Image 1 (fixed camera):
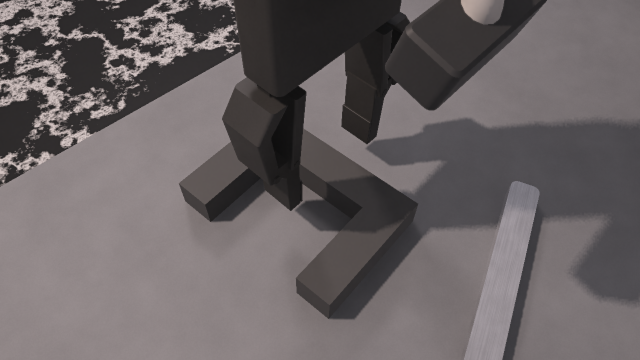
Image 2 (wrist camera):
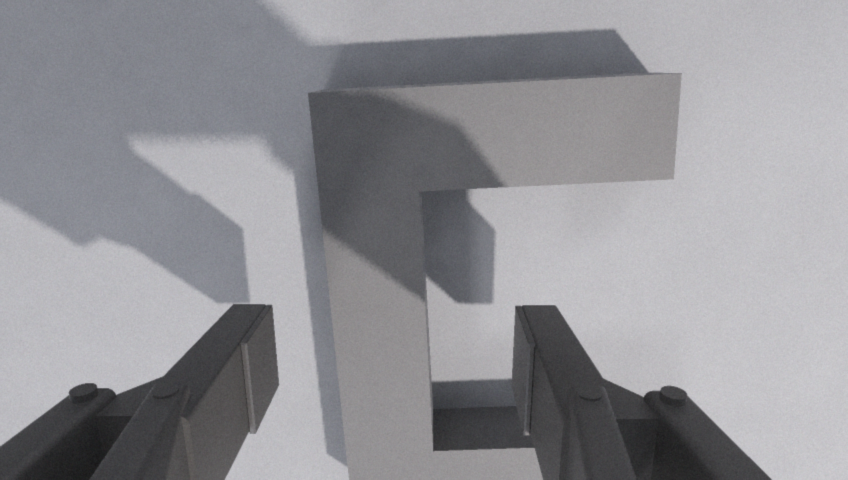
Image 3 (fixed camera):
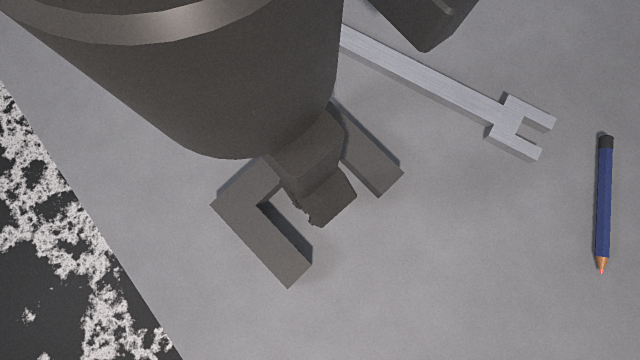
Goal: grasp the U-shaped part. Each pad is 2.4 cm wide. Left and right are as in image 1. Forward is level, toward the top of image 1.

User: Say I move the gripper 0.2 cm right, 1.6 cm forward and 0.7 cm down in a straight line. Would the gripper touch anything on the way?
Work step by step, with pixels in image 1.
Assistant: Path of the gripper's tip: (323, 161) to (325, 149)
Height above the table: 2.7 cm to 2.0 cm
Nothing is in the way.
Answer: No
